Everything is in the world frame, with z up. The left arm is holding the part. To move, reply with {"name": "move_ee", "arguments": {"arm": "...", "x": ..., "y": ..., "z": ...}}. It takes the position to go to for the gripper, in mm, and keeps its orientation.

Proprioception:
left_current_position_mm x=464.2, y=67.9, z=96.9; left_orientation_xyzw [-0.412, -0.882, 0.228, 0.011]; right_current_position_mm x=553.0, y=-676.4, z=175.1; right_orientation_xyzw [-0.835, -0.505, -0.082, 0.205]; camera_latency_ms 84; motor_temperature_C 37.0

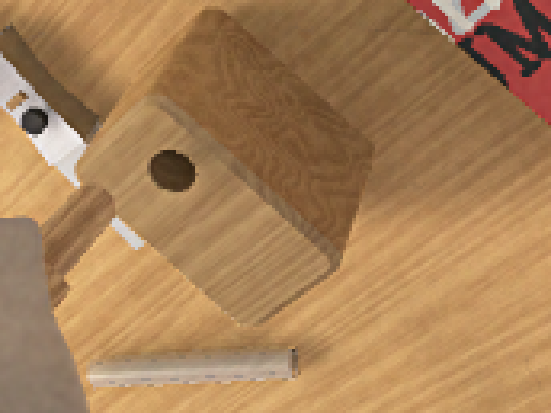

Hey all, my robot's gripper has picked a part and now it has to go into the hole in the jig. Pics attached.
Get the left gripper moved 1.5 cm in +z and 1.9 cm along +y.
{"name": "move_ee", "arguments": {"arm": "left", "x": 464.2, "y": 86.9, "z": 111.9}}
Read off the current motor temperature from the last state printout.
37.0 C
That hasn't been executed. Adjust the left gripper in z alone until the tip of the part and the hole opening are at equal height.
{"name": "move_ee", "arguments": {"arm": "left", "x": 464.2, "y": 67.9, "z": 83.8}}
